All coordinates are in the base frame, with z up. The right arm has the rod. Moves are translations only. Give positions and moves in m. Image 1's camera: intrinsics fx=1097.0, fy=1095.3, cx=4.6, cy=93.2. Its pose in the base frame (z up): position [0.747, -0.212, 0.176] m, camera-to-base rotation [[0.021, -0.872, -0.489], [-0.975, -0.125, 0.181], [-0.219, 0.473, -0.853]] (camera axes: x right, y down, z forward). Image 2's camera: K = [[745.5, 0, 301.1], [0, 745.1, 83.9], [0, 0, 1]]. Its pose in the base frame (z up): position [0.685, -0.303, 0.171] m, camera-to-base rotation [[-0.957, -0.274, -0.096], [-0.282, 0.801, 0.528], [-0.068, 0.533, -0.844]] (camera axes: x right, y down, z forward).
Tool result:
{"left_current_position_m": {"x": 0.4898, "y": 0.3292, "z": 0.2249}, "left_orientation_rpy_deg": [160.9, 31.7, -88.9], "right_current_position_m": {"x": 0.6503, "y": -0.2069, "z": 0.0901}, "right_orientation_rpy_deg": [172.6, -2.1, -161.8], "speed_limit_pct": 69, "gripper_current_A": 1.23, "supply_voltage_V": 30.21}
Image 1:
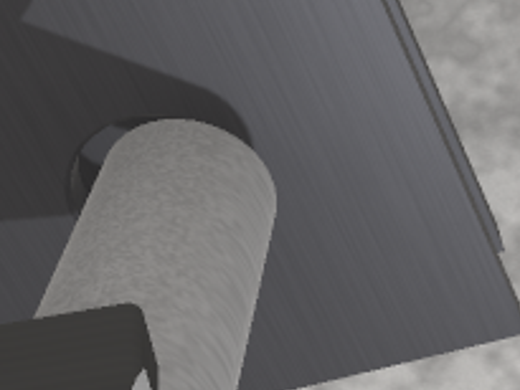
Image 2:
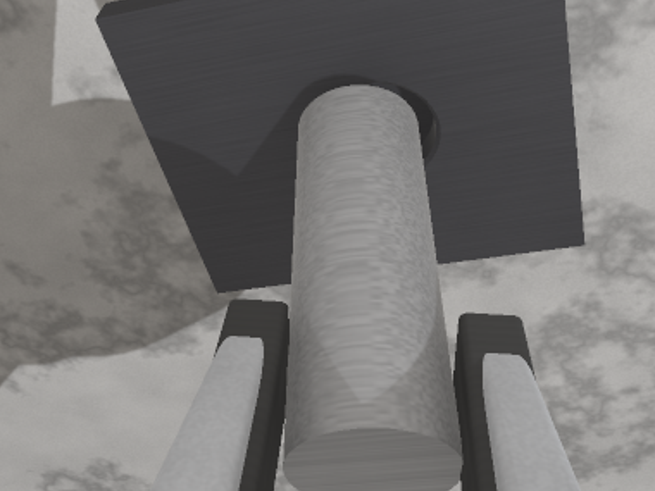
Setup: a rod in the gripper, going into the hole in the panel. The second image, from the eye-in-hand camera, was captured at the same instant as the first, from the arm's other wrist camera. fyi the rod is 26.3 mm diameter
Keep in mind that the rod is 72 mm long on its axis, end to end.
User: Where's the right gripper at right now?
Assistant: {"x": 0.6503, "y": -0.2069, "z": 0.0901}
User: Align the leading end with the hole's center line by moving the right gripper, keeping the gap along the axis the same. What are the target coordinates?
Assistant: {"x": 0.6442, "y": -0.2021, "z": 0.0901}
